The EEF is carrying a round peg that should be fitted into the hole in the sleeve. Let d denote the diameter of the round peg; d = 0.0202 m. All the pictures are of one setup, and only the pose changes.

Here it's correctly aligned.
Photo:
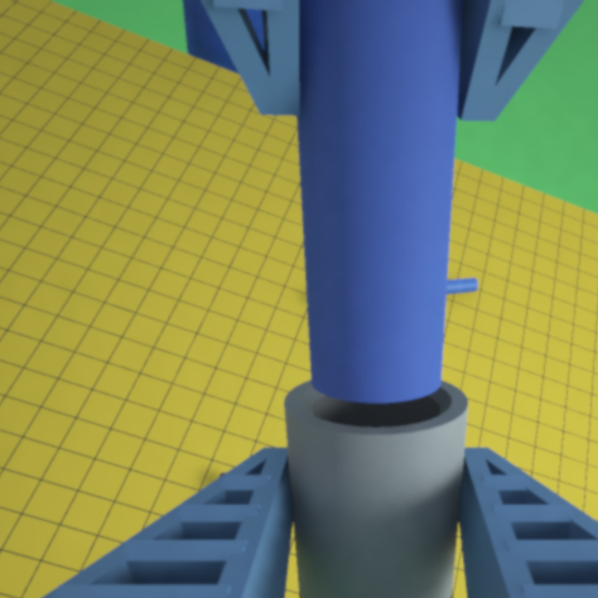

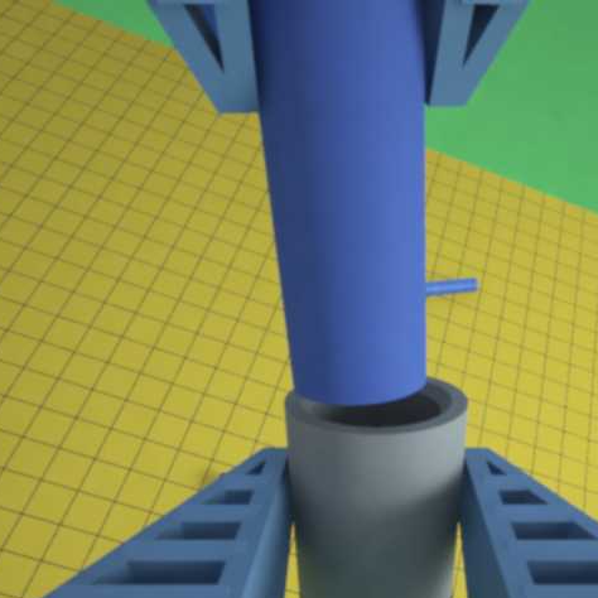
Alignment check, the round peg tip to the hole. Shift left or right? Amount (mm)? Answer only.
2.5 mm right
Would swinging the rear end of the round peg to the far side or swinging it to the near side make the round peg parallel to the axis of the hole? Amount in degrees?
1° to the far side
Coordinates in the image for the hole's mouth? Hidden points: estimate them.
(376, 397)
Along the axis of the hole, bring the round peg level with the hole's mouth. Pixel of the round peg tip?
(360, 402)

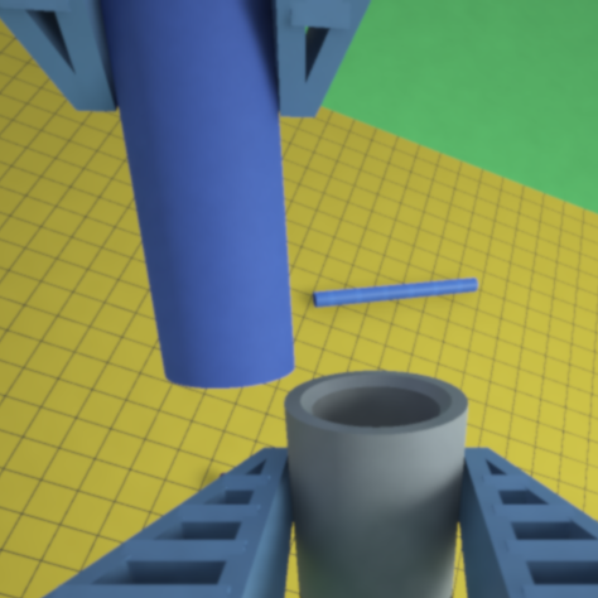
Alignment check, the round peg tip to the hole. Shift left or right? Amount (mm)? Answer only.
22.6 mm right
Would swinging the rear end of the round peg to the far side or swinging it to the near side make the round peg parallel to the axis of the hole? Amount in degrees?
1° to the near side
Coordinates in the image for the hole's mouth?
(376, 397)
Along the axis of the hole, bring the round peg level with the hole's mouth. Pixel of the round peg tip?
(234, 390)

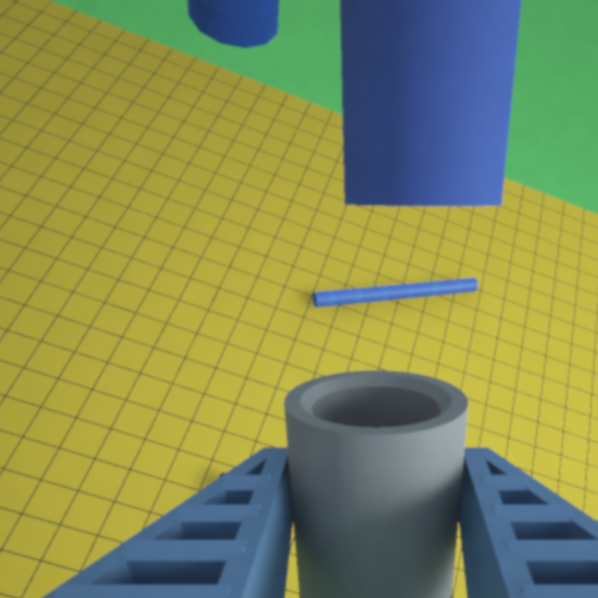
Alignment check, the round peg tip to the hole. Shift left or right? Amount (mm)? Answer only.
6.0 mm left
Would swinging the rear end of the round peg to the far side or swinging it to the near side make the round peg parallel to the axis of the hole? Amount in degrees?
0°
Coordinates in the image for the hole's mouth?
(376, 397)
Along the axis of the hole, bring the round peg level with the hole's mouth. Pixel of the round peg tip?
(414, 405)
